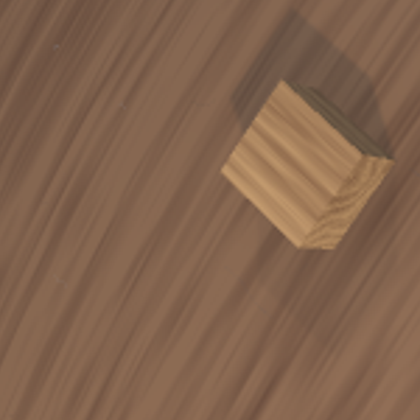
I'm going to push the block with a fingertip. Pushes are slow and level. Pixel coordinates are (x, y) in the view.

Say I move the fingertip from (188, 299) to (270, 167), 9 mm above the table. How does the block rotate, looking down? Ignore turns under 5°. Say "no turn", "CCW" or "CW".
CW
